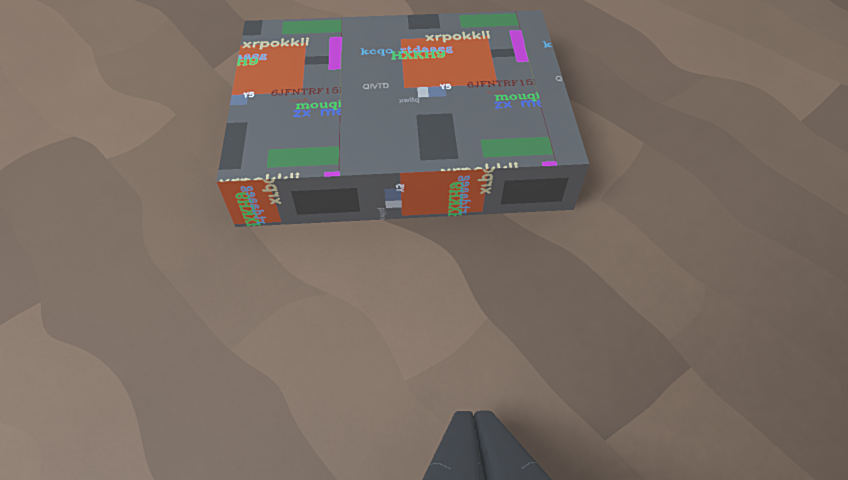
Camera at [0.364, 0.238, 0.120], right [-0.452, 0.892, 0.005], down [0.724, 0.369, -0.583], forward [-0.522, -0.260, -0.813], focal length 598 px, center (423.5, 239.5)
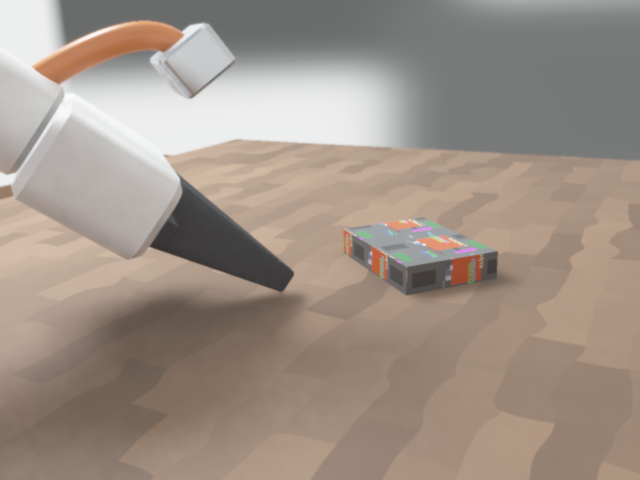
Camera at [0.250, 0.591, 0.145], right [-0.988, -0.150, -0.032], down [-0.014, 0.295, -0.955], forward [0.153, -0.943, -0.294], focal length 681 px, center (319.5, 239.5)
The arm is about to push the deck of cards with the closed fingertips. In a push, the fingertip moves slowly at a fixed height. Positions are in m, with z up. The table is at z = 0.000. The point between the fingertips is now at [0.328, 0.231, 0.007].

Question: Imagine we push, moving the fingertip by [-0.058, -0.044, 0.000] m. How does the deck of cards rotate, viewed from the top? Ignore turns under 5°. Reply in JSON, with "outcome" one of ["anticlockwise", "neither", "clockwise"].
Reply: {"outcome": "neither"}

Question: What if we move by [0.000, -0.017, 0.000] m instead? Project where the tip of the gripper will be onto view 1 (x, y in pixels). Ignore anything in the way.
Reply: [391, 399]

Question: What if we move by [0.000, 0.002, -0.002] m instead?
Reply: [483, 448]

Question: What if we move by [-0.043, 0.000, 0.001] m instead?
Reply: [551, 264]
